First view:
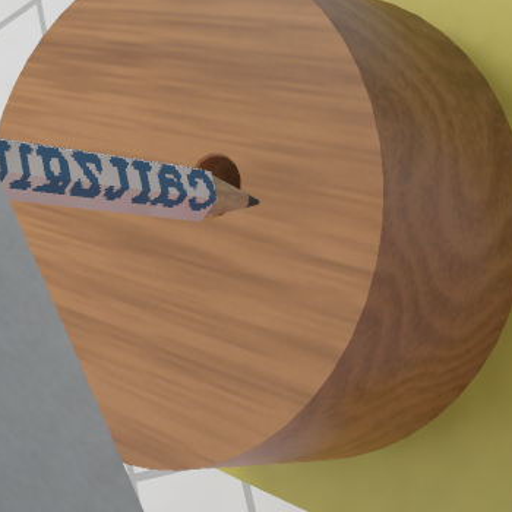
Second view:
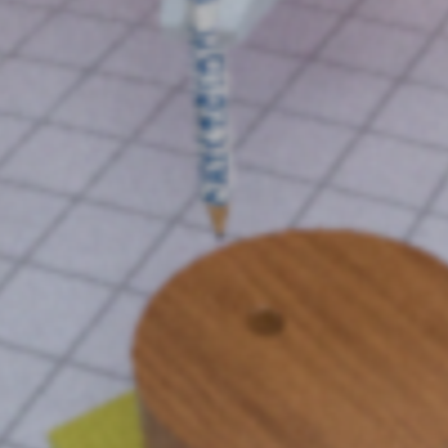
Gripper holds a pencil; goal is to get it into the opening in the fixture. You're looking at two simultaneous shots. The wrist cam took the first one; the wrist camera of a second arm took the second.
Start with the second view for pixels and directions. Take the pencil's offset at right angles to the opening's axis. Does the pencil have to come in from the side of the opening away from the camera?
Yes

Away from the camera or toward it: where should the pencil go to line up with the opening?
Toward it

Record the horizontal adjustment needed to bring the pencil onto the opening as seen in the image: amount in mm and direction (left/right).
8.5 mm right

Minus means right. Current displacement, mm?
8.5 mm

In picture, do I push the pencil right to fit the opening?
Yes
